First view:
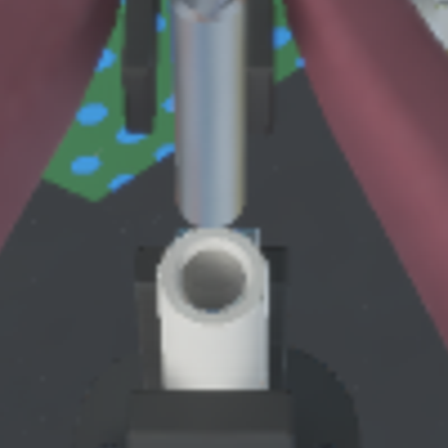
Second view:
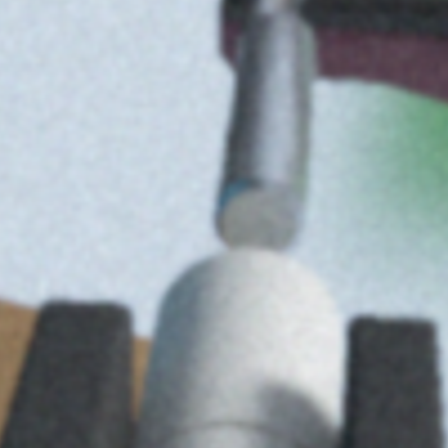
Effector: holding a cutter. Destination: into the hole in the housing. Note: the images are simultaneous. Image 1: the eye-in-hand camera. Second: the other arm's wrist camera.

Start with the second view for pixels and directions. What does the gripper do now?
It's lined up and straight, so slide it straight in.
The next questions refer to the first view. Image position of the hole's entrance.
(213, 274)
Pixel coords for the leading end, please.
(211, 201)
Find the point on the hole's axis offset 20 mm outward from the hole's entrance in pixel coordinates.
(211, 180)
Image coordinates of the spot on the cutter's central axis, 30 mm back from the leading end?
(207, 35)
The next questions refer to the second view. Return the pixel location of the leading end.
(259, 224)
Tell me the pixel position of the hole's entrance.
(248, 327)
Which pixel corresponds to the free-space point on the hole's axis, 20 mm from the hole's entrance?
(261, 201)
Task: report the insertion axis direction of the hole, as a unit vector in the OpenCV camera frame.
[0.06, 0.48, -0.88]
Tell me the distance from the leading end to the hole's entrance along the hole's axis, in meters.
0.016 m
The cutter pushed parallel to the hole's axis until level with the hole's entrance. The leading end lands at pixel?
(248, 326)
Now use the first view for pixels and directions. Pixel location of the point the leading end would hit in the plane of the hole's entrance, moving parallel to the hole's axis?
(212, 275)
